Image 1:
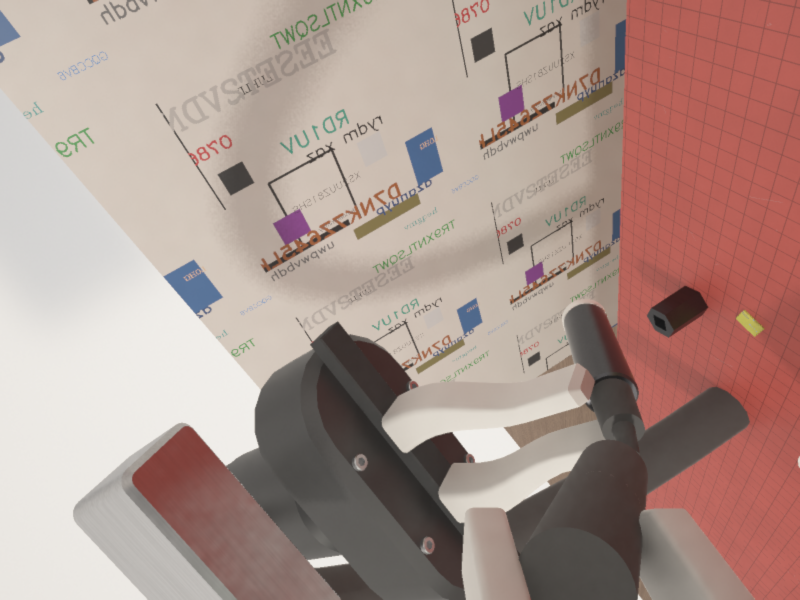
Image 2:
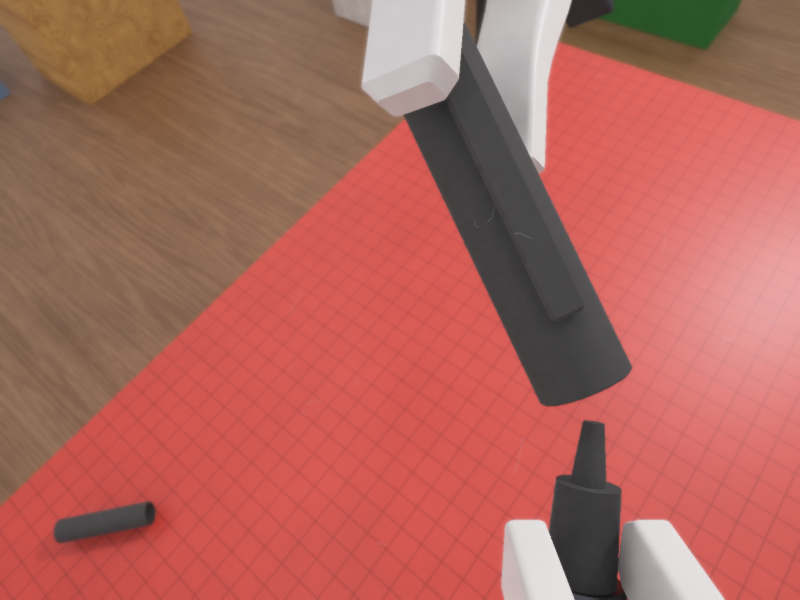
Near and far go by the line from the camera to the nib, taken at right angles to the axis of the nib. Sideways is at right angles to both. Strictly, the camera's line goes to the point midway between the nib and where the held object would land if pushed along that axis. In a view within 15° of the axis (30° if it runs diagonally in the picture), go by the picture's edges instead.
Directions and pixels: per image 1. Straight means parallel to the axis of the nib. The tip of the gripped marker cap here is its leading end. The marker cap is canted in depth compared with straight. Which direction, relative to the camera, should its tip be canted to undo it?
Toward the camera
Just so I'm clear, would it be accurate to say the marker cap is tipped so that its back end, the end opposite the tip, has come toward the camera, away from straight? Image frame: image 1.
Yes
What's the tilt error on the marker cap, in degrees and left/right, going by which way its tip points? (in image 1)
7.4° right
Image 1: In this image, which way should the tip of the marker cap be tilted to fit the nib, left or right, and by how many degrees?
Left, 7.4 degrees
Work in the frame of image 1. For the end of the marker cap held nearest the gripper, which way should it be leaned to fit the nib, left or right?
right
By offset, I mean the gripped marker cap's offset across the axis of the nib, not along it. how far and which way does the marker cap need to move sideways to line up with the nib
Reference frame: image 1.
5.1 mm right
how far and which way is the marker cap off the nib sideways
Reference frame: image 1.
5.1 mm left
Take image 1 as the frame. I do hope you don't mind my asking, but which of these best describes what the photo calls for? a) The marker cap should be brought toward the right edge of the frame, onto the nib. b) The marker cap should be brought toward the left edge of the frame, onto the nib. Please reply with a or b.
a
